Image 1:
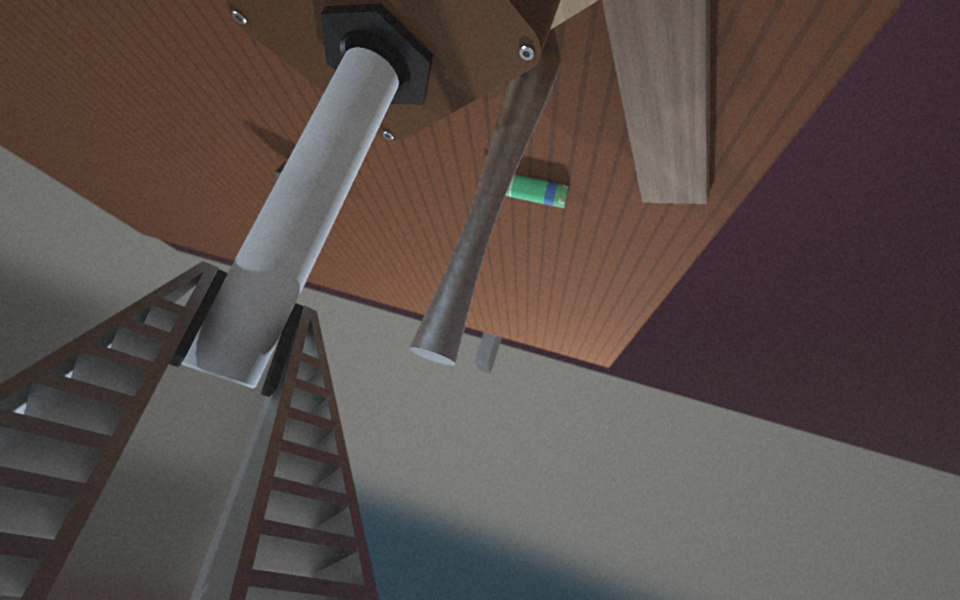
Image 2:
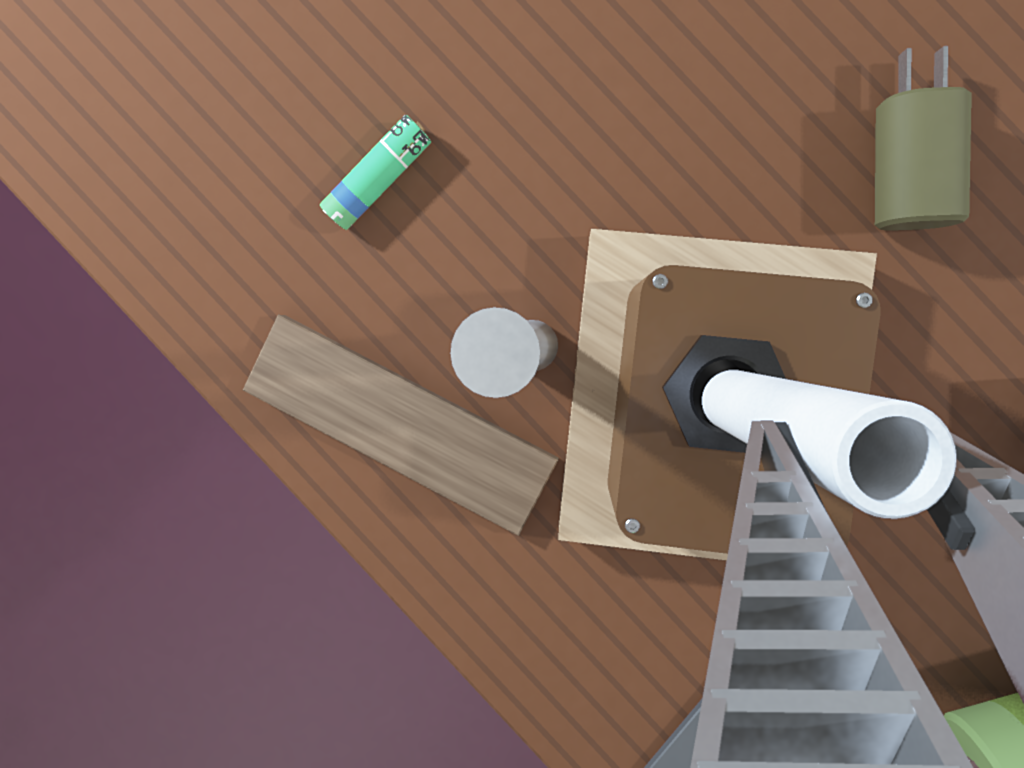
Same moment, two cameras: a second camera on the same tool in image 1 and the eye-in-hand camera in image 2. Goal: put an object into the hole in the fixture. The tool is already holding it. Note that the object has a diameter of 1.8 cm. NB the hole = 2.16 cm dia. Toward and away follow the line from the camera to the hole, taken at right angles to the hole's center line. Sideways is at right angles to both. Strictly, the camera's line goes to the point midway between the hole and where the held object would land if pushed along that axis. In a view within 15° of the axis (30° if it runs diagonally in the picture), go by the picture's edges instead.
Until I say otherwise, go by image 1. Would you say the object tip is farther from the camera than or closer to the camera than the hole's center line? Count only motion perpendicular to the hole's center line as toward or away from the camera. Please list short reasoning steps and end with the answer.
Image 1: tip at (371, 72), hole at (375, 63)
Image 2: tip at (733, 400), hole at (729, 394)
Let g be the gap along the axis, d the offset away from image 1's camera, and s the offset to the right in image 1
s ≈ 0.1 mm
In image 1 it looks 3.0 mm out along the axis: 0.79 g + 0.61 d = 3.0
In image 2 it looks 1.3 mm across the axis (down is positive): -0.89 d + 0.45 s = 1.3
Solving: g = 4.9 mm, d = -1.4 mm
Answer: Closer
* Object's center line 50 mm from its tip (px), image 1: (304, 204)
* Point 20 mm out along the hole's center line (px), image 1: (351, 111)
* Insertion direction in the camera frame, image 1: [0.31, -0.90, 0.31]
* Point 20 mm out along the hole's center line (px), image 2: (746, 400)
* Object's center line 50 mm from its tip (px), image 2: (786, 420)
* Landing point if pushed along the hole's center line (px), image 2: (729, 399)
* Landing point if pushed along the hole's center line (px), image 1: (377, 61)
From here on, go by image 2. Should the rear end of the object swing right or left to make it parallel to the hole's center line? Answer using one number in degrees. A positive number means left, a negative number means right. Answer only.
0
